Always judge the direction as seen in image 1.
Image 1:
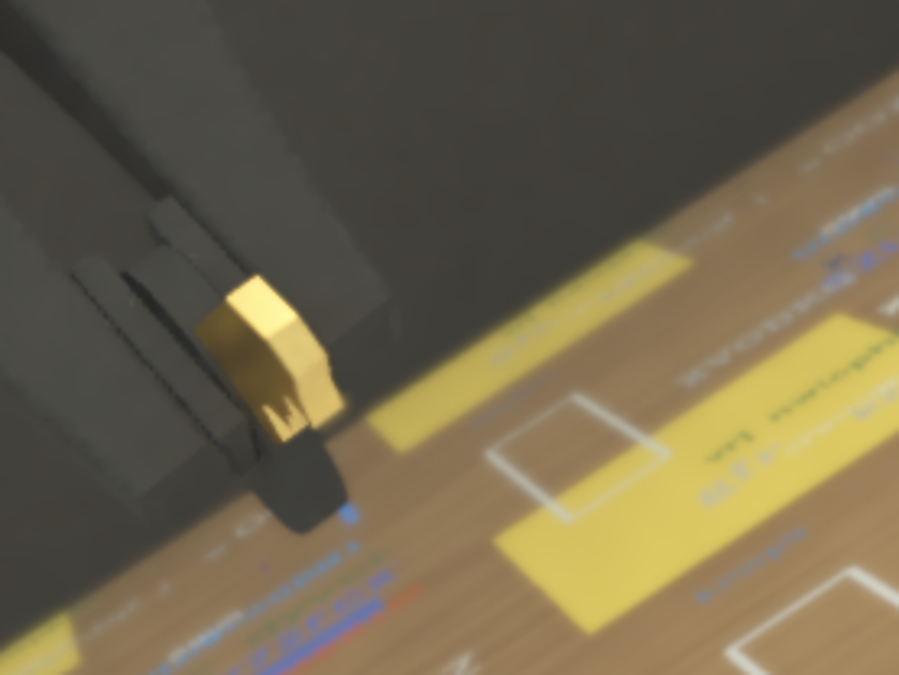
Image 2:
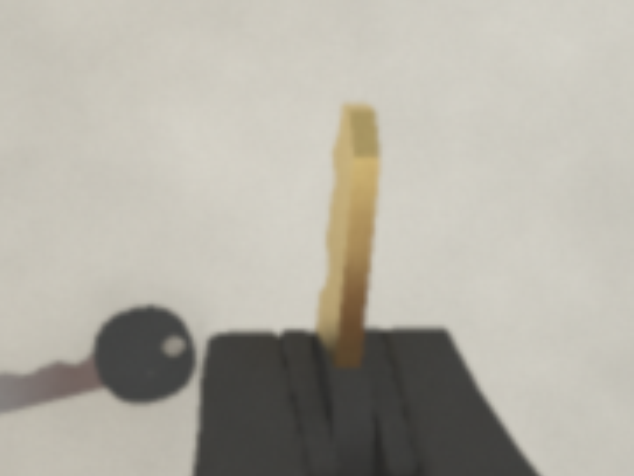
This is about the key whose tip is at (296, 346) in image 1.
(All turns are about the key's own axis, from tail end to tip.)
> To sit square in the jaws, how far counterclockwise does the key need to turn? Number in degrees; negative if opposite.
2.6
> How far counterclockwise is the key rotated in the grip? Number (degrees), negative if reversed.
-2.6
